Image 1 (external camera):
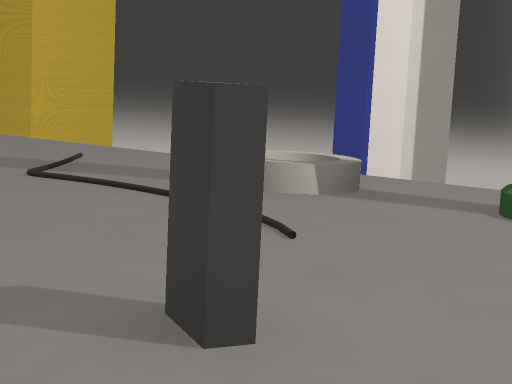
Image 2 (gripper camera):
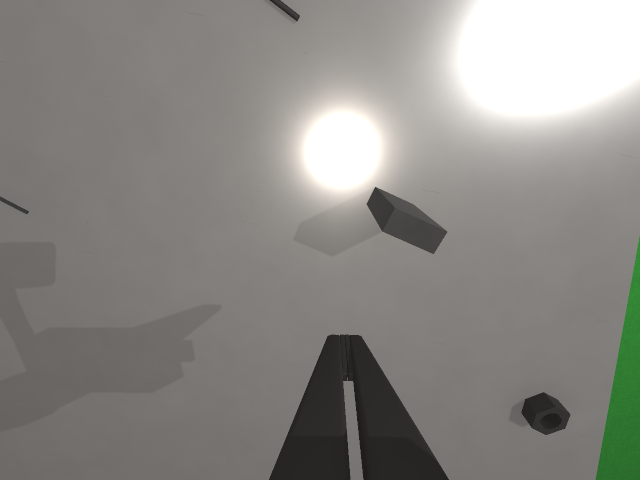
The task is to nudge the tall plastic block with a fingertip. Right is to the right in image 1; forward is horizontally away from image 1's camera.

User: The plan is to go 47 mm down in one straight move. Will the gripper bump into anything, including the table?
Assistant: No.
